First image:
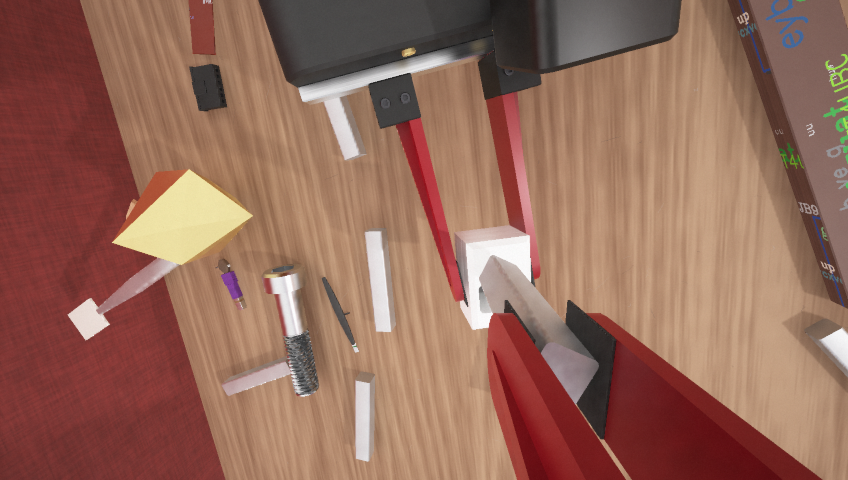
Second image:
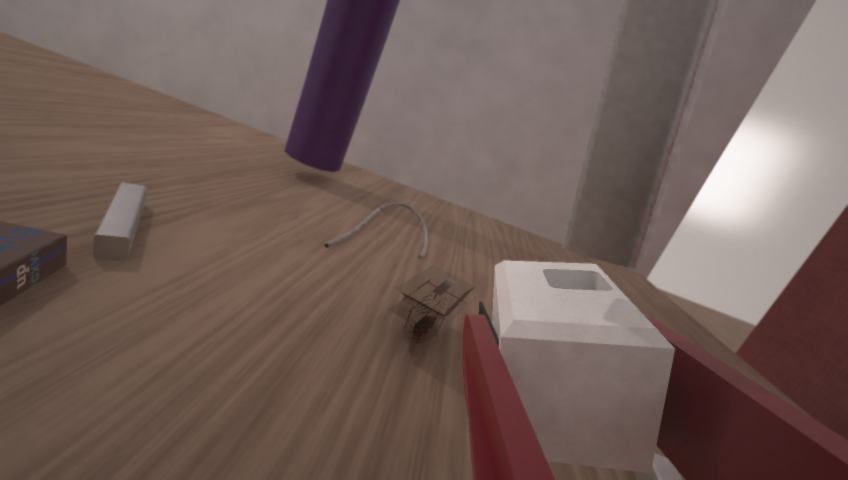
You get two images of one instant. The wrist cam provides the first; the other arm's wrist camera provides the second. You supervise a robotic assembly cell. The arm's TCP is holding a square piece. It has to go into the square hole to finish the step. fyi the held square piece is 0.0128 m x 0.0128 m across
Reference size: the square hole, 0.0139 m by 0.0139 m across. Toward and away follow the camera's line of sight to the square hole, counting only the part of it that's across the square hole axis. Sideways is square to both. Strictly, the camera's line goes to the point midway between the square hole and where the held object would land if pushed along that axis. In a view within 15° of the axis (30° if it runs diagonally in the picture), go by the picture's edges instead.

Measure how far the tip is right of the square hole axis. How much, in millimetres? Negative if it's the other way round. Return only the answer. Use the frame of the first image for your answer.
-2.4

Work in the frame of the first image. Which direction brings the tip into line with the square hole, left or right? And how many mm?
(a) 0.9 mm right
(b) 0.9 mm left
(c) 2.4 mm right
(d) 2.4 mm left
c

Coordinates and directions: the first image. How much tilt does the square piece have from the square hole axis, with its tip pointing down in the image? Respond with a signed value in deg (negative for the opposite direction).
0

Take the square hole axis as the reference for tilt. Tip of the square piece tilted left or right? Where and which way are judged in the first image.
Right

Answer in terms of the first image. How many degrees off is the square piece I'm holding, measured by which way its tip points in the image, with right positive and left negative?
8°

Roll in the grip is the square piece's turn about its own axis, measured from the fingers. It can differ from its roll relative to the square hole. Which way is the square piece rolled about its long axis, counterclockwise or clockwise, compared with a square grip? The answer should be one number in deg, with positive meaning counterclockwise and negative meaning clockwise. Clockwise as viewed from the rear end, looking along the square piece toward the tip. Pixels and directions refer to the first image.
-24

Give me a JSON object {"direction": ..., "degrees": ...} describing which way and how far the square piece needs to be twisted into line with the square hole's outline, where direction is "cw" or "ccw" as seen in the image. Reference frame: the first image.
{"direction": "ccw", "degrees": 30}

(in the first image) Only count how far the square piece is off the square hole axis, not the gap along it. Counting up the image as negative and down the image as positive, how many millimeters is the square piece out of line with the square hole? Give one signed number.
-15.2 mm

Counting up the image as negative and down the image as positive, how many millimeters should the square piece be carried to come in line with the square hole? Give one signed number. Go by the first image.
+15.2 mm
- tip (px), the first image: [498, 273]
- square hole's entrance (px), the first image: [494, 298]
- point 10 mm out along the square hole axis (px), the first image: [501, 306]
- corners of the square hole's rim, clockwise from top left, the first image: [478, 285], [508, 281], [509, 309], [480, 314]
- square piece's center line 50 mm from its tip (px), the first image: [529, 325]
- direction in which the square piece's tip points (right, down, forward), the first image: [0.02, -0.23, 0.97]
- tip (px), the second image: [604, 252]
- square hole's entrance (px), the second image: [575, 278]
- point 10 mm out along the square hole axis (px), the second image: [579, 238]
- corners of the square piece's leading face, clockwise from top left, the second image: [559, 248], [580, 238], [646, 255], [633, 269]
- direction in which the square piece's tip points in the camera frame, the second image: [-0.12, 0.94, 0.31]
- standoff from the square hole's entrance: 11.2 mm
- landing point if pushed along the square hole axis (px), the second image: [597, 305]
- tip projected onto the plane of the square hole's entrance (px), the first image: [490, 266]

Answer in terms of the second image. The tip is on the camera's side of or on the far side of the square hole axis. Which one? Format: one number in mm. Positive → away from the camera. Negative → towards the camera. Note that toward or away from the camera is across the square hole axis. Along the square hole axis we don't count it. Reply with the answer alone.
-14.6
